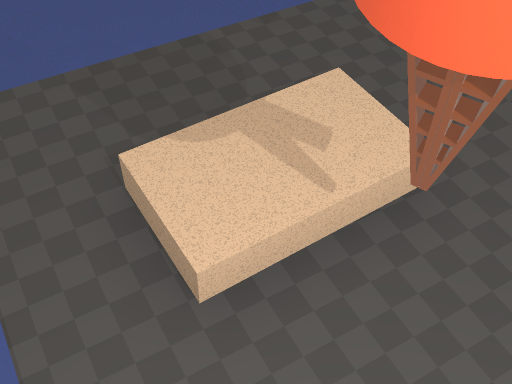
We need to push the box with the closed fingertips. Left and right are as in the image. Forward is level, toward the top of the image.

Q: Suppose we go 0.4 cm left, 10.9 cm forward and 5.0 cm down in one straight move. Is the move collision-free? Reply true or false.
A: true
